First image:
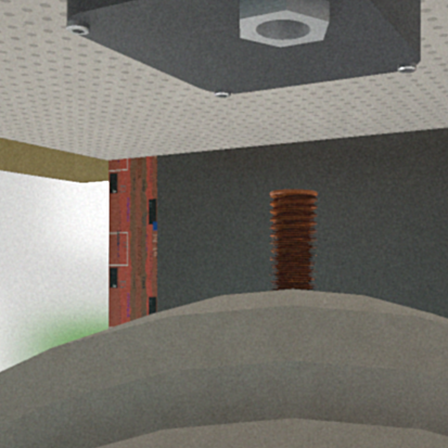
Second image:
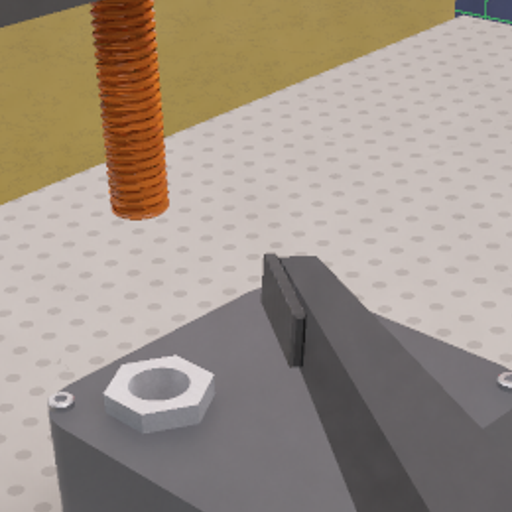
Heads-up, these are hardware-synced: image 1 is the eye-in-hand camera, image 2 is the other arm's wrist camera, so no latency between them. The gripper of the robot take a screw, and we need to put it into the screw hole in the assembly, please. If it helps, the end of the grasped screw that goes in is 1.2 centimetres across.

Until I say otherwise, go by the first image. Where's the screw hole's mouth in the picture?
[283, 30]

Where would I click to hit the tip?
[293, 192]

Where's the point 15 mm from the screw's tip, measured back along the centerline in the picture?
[293, 253]

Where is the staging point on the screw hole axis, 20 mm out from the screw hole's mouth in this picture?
[283, 112]

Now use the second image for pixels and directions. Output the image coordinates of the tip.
[140, 208]

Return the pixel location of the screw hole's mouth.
[159, 384]

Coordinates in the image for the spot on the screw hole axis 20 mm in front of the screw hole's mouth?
[151, 300]

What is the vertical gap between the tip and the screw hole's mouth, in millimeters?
39

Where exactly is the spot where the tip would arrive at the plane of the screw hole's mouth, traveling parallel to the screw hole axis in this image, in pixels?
[155, 378]

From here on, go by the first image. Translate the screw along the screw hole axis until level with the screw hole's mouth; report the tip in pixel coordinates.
[293, 29]

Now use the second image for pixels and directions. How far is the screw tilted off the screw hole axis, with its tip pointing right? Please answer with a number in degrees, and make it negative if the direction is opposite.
0
